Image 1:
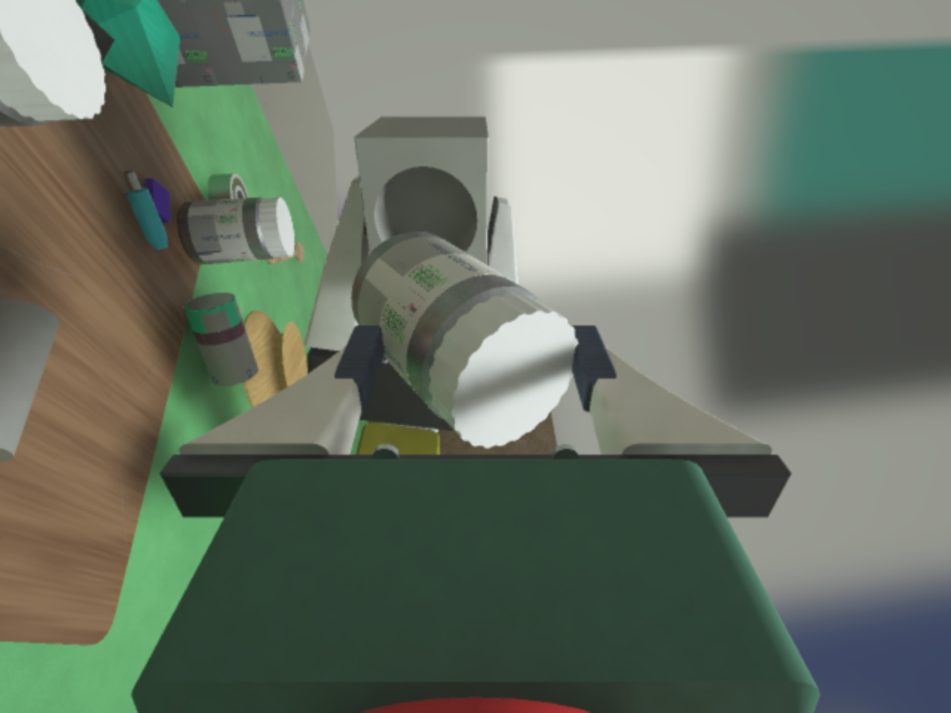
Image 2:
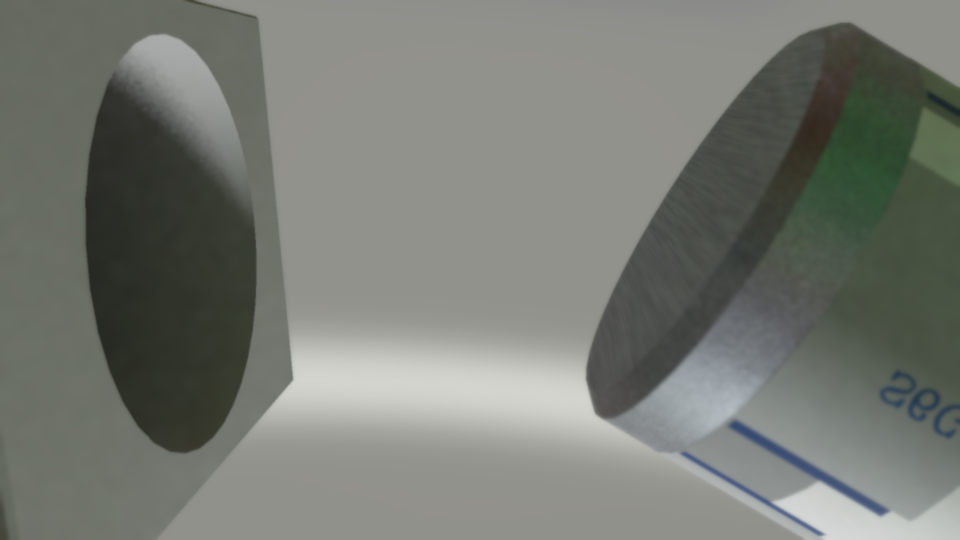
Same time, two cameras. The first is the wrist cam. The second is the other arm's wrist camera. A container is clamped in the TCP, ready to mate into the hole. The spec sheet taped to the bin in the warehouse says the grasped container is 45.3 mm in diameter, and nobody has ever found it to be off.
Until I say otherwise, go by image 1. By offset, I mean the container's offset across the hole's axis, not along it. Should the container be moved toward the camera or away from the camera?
toward the camera
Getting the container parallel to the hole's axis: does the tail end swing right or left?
left
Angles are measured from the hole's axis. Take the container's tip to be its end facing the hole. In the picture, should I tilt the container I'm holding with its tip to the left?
No
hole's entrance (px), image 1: (426, 220)
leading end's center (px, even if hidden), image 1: (407, 290)
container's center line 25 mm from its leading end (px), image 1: (441, 318)
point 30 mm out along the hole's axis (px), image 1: (419, 243)
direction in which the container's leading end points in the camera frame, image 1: [-0.55, -0.47, 0.69]
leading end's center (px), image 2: (692, 213)
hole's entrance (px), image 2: (190, 244)
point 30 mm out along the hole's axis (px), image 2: (447, 233)
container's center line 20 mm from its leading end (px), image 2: (860, 313)
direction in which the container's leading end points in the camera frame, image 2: [-0.86, -0.51, -0.03]
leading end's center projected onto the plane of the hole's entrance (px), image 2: (156, 236)
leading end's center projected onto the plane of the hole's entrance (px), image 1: (422, 238)
